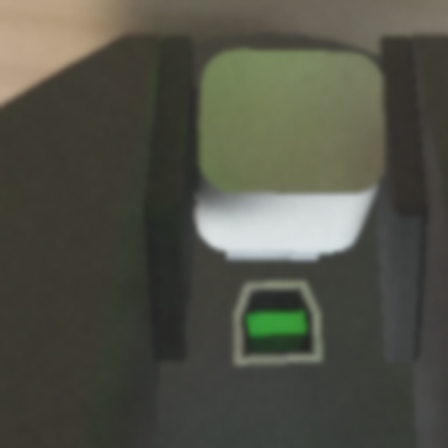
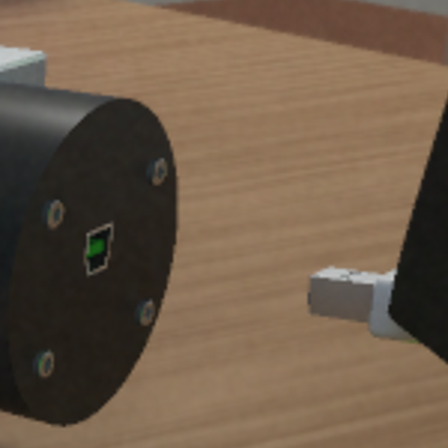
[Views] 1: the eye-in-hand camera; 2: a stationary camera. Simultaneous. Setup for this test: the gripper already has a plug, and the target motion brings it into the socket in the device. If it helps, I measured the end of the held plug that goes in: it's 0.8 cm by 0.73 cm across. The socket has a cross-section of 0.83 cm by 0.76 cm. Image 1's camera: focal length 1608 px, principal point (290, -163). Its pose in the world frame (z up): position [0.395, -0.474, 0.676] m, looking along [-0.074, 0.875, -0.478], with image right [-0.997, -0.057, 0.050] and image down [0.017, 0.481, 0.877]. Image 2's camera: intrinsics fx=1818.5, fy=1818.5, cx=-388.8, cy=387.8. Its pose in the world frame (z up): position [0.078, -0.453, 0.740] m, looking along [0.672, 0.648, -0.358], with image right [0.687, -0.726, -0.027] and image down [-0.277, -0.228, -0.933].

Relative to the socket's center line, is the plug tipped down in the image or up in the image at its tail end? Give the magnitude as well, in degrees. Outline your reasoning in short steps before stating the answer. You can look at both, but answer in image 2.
Tip at (317, 291)
10 mm back along its center line: (373, 299)
If it were straight, that would be at (373, 302)
The difference has a component of 2.8 px up in the image
At about 5.78 px/mm, that's 2.8 / 5.78 = 0.5 mm
Its tail end leans asin(0.5 / 10) = 3° that way, so its tip points down in the image
=> Up, 3°
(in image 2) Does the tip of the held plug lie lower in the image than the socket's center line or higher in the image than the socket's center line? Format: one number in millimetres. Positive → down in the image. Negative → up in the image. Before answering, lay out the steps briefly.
Tip at (317, 291), socket at (98, 250)
Gap along the axis ≈ 42.0 mm
Pushed straight in, it lands at (104, 249)
Its miss has a component of 2.0 px up in the image
Scale that way ≈ 5.23 px/mm
Offset = 2.0 / 5.23 = 0.4 mm
=> -0.4
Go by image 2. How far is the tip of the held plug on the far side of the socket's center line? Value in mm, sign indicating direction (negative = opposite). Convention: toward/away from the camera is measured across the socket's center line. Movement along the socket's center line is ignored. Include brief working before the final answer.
Image 2: tip at (317, 291), socket at (98, 250)
Image 1: tip at (272, 217), socket at (277, 321)
Let g be the gap along the axis, d the offset away from image 2's camera, and s the offset downward in image 2
s ≈ -0.4 mm
In image 2 it looks 38.6 mm out along the axis: 0.89 g + 0.45 d = 38.6
In image 1 it looks -2.5 mm across the axis (right is positive): -1.0 d + 0.05 s = -2.5
Solving: g = 42.1 mm, d = 2.5 mm
=> +2.5
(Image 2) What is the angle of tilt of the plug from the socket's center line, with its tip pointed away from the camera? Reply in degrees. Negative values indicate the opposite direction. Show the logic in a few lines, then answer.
Tip at (317, 291)
10 mm back along its center line: (373, 299)
If it were straight, that would be at (373, 302)
The difference has a component of 0.3 px towards the camera
At about 2.02 px/mm, that's 0.3 / 2.02 = 0.1 mm
Its tail end leans asin(0.1 / 10) = 1° that way, so its tip points away from the camera
=> +1
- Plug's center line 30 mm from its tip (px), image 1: (291, 127)
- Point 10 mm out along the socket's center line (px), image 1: (281, 301)
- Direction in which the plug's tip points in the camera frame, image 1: [-0.06, 0.44, 0.90]
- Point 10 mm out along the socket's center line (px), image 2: (145, 259)
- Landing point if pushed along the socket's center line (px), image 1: (254, 318)
